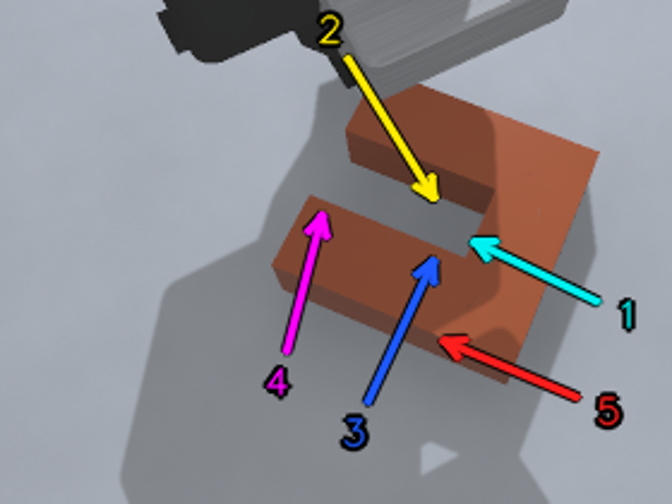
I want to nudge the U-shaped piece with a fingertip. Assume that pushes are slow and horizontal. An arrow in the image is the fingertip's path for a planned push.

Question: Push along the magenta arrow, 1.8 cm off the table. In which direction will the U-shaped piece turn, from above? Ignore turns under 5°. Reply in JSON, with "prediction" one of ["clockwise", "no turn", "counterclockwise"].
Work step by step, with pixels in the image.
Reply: The push goes from (286, 351) to (322, 215).
In the image, it goes mostly up.
The center of mass is at (450, 225). Projected to the push's height, it's at (450, 220).
The push's line passes left of the center of mass.
Pushing up, left of the center of mass, turns it clockwise.
Answer: {"prediction": "clockwise"}
